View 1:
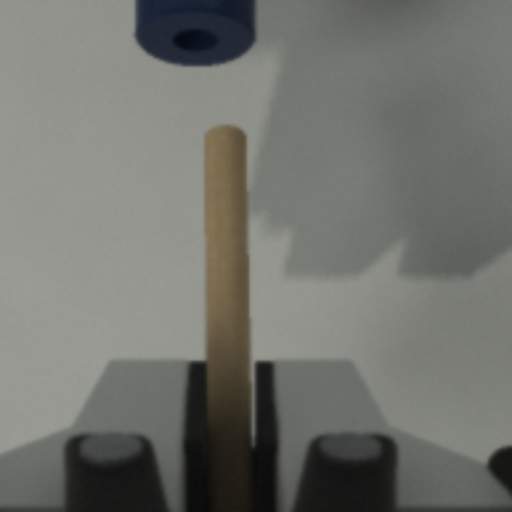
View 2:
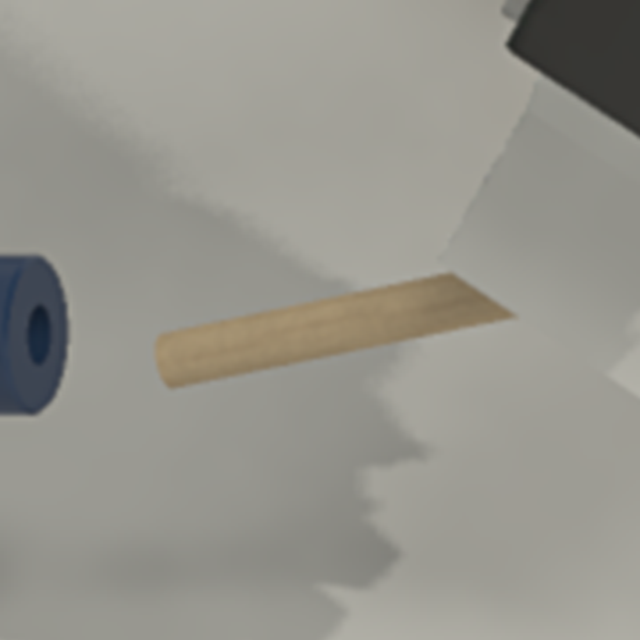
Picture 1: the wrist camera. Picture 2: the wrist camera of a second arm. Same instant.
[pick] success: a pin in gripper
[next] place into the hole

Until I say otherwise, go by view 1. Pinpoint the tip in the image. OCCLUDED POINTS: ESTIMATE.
(225, 137)
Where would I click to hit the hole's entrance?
(195, 40)
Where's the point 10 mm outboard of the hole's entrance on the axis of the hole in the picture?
(195, 132)
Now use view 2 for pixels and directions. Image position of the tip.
(167, 361)
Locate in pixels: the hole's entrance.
(39, 334)
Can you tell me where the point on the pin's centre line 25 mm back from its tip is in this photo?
(460, 299)
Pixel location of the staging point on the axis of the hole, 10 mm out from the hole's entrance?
(157, 336)
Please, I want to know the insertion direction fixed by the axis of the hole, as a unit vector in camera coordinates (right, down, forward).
[-0.95, 0.00, 0.32]
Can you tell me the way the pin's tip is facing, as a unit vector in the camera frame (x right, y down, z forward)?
[-0.91, 0.21, 0.35]
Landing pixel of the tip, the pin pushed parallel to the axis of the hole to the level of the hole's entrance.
(58, 359)
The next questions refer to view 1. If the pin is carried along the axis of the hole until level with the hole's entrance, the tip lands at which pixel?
(225, 53)
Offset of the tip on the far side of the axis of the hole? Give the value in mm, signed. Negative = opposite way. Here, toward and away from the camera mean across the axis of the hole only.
3
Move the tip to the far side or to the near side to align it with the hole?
near side
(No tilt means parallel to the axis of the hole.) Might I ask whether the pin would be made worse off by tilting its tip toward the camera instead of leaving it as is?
No
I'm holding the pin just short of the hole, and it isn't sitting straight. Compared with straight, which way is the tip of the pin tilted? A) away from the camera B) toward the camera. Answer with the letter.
A
